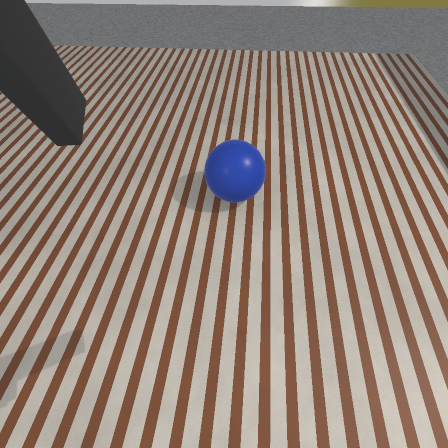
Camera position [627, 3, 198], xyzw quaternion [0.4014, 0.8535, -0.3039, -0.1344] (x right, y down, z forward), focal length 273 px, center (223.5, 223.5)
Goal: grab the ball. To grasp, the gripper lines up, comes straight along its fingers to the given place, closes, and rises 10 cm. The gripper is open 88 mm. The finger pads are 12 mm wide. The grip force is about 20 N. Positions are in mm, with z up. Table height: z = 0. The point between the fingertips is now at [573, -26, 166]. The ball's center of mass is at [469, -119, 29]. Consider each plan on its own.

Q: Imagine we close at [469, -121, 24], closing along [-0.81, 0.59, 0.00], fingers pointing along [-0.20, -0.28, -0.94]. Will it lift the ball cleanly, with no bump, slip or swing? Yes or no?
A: Yes

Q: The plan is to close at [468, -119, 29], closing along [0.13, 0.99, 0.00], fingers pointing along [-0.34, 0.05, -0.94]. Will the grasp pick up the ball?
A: Yes.

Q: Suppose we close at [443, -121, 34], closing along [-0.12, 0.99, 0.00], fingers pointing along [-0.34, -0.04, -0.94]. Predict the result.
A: It slips out as the fingers close.
